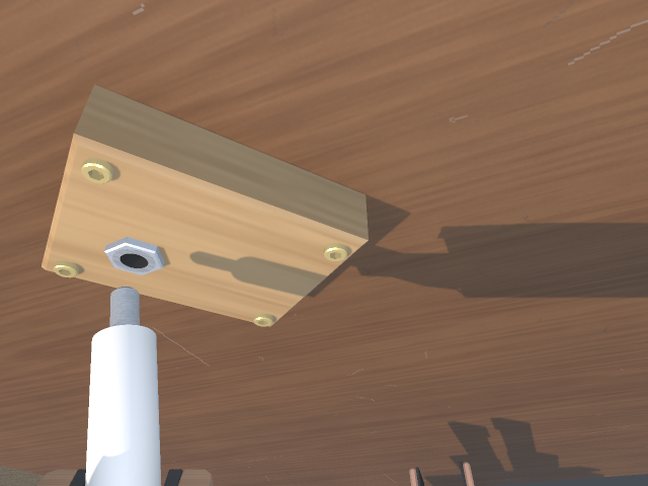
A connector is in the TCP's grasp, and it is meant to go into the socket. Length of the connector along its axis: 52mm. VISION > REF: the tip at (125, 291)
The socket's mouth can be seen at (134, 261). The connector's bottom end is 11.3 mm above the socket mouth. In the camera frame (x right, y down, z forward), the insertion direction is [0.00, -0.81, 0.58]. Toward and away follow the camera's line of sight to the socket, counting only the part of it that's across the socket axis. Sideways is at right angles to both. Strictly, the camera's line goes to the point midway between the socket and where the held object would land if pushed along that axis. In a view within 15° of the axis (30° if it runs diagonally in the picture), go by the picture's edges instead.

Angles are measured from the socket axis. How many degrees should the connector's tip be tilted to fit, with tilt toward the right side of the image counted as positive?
12°

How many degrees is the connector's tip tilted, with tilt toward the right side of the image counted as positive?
-12°

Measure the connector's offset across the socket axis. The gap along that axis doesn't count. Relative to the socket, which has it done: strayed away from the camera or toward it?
toward
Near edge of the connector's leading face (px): (126, 286)
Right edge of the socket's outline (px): (148, 264)
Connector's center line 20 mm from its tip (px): (124, 383)
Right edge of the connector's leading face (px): (134, 291)
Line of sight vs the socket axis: 59°
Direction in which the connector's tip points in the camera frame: [-0.22, -0.80, 0.56]
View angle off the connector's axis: 58°
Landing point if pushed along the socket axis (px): (136, 246)
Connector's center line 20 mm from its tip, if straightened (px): (99, 385)
